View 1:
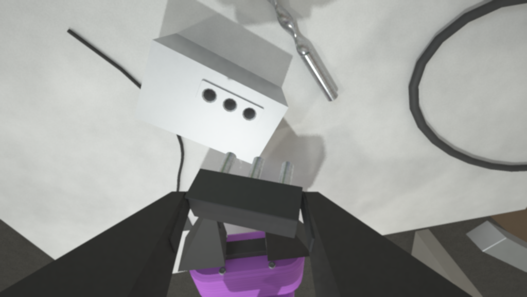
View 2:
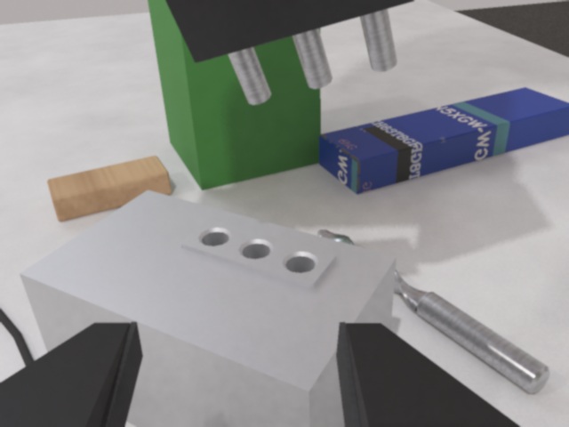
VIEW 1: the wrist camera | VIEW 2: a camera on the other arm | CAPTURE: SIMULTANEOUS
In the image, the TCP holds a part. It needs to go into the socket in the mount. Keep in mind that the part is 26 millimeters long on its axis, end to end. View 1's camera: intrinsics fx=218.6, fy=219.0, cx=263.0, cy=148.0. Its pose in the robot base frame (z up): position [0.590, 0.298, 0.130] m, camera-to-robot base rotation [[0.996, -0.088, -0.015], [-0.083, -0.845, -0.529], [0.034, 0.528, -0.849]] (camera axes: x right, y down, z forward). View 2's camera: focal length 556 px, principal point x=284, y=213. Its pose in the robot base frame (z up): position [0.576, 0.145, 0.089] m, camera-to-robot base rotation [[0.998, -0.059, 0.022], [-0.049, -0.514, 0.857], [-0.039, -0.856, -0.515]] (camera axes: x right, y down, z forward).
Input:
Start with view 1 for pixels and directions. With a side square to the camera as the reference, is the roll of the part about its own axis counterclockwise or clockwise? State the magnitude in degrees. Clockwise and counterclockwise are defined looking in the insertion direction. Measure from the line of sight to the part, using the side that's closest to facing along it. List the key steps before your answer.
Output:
Across its leading end, its midline runs from x=226, y=154 to x=293, y=166
Square to the camera, that would run from x=226, y=150 to x=291, y=170
So it's rolled about 13° counterclockwise
=> counterclockwise, 13 deg
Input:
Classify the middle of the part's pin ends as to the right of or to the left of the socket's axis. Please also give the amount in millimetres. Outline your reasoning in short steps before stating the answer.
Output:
Leading end at x=259, y=160, socket at x=229, y=105
Gap along the axis ≈ 43.0 mm
Pushed straight in, it lands at x=257, y=117
Its miss has a component of 29.0 px right
Scale that way ≈ 1.77 px/mm
Offset = 29.0 / 1.77 = 16.4 mm
=> right, 16.4 mm
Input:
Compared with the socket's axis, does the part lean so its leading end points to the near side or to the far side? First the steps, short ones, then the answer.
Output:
If it were straight, the part would be seen about 35° from end-on
It's seen about 51° from end-on
Its rear end leans 51 - 35 = 16° to the far side, so its leading end points to the near side
=> near side
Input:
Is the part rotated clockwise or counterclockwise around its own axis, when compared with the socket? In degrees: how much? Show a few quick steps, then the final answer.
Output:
Across its leading end, its midline runs from x=226, y=154 to x=293, y=166
Matched to the socket, that would run from x=227, y=144 to x=288, y=175
So it's rolled about 26° counterclockwise
=> counterclockwise, 26 deg
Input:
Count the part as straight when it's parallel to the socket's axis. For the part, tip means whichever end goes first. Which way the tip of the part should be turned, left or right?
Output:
It should be turned to the left.
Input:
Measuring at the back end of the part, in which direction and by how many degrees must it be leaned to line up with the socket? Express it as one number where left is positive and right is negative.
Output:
-12°
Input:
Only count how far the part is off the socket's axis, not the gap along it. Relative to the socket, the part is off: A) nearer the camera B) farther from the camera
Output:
B
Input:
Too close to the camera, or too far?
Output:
Too far.
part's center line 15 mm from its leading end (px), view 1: x=249, y=191
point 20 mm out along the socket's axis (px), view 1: x=225, y=120
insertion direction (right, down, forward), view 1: [-0.03, -0.53, 0.85]
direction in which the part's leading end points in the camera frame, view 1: [0.22, -0.71, 0.67]
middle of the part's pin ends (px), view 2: x=320, y=81
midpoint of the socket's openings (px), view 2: x=256, y=248
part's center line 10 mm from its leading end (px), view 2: x=305, y=33
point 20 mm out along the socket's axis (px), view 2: x=250, y=174
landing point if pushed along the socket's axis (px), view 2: x=321, y=267
